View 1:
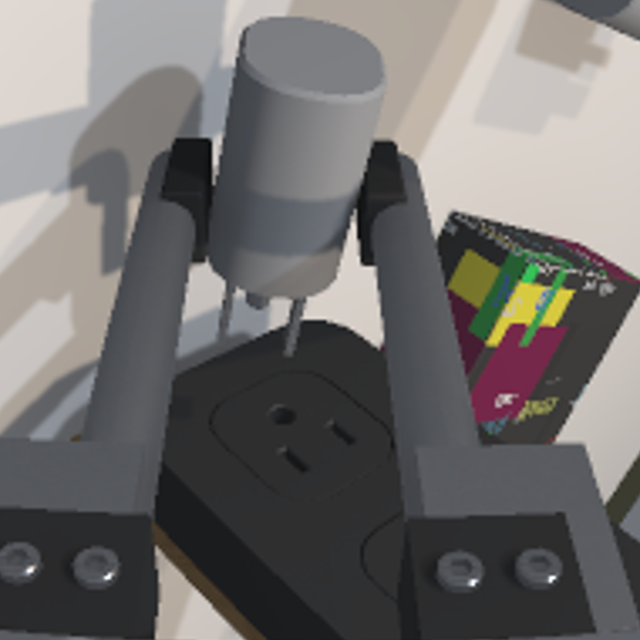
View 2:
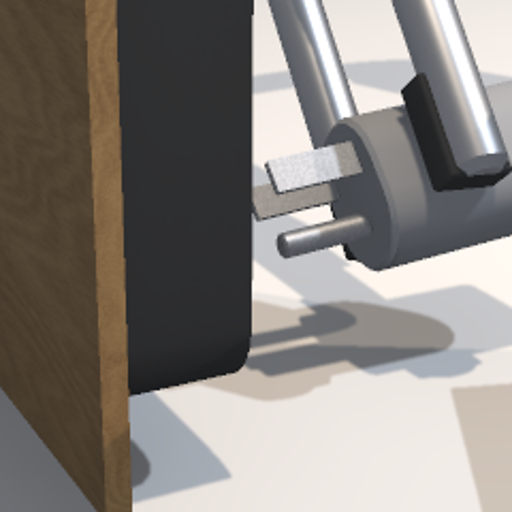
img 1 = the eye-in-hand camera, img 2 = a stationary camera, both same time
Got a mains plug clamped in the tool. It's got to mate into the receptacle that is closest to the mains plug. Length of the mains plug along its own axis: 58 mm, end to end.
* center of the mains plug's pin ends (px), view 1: (256, 322)
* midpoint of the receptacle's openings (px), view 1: (301, 431)
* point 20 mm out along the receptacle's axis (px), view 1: (312, 356)
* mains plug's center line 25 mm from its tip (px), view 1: (278, 217)
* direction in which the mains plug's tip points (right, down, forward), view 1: [-0.19, 0.81, 0.55]
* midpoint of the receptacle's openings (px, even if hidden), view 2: (167, 175)
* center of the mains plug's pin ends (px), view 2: (269, 217)
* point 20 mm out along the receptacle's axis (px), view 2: (271, 159)
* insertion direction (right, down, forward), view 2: [-0.89, 0.17, -0.43]
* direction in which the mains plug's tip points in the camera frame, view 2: [-0.90, 0.24, -0.36]
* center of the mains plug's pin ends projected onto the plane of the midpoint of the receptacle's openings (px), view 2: (160, 236)
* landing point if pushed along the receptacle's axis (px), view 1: (248, 404)
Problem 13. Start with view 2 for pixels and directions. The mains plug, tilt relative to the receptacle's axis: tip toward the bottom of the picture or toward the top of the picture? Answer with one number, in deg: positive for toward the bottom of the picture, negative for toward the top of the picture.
+4
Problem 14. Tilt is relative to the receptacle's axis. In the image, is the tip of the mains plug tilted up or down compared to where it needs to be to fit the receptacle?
down
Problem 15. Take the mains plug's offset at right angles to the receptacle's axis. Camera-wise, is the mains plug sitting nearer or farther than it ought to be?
farther
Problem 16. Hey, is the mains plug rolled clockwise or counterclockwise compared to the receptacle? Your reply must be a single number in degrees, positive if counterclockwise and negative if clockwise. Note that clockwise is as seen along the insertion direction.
-41
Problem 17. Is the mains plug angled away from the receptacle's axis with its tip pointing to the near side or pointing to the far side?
far side
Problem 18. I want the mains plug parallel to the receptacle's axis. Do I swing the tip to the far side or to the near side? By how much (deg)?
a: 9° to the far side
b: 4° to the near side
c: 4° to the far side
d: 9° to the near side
b
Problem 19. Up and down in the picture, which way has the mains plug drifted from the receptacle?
Down
